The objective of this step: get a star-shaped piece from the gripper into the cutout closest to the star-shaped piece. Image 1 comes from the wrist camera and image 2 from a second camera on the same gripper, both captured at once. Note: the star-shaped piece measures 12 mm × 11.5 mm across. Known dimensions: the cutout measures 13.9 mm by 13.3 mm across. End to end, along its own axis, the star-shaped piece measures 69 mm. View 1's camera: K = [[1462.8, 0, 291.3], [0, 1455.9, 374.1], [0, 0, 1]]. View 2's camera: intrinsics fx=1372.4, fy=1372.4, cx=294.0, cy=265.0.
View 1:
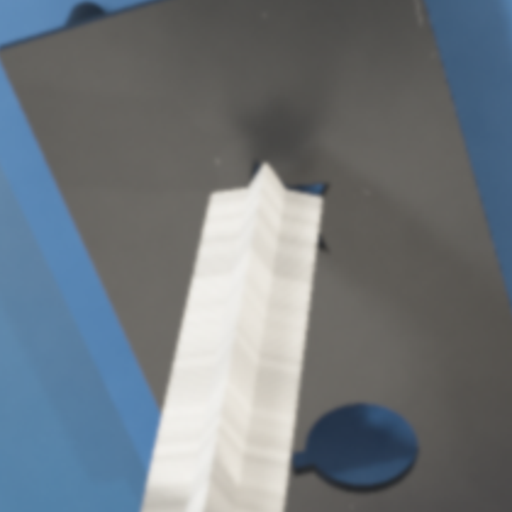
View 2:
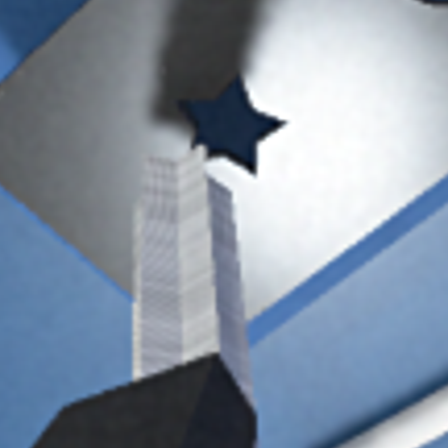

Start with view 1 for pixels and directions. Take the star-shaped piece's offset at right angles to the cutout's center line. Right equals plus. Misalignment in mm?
-1.0 mm
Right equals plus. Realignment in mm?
1.0 mm
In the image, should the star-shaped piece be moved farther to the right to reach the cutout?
Yes
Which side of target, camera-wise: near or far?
Near.
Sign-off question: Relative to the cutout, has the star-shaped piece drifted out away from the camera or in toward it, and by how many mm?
In toward the camera, 5.8 mm
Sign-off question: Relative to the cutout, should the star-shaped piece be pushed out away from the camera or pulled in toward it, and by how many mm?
Out away from the camera, 5.8 mm
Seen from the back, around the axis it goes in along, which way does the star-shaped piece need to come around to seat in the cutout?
Counterclockwise
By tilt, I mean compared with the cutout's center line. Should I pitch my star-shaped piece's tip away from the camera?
Yes.
